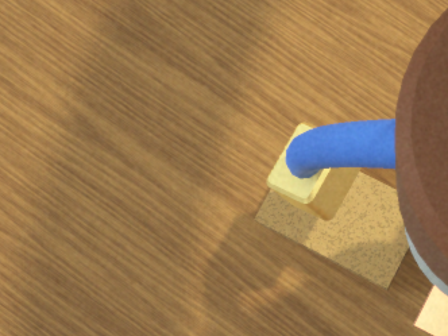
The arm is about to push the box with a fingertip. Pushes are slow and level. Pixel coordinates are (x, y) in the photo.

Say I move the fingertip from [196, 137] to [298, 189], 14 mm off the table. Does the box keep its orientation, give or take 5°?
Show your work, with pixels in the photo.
In the photo, it goes mostly right.
The center of mass is at [343, 216].
The push's line passes through the center of mass.
Pushing right, through the center of mass, slides it with almost no turn.
Answer: Yes.
